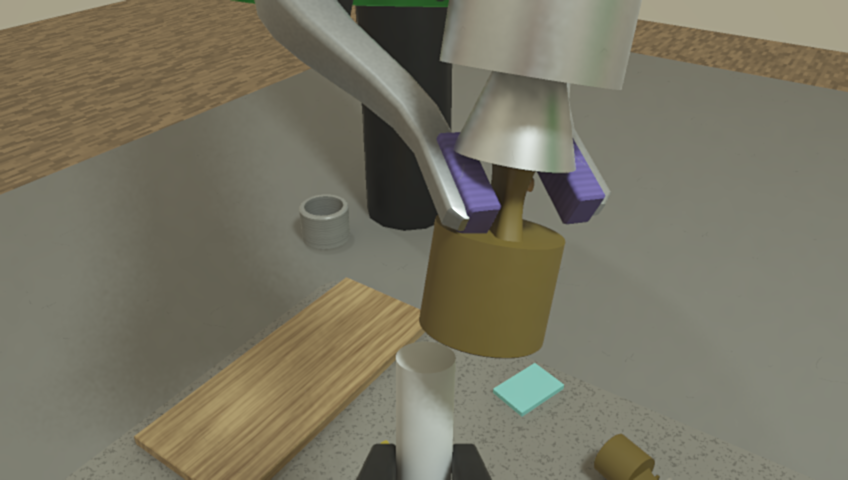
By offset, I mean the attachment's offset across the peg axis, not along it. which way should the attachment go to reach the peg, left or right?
left
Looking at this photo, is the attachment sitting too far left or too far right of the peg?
It's sitting too far right.
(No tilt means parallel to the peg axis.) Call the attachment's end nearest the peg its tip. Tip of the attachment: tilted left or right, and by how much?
Left by 8°
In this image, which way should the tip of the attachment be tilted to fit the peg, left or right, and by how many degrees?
Right, 8 degrees
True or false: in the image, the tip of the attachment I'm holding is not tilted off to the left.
False
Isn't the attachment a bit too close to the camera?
Yes
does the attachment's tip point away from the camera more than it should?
no
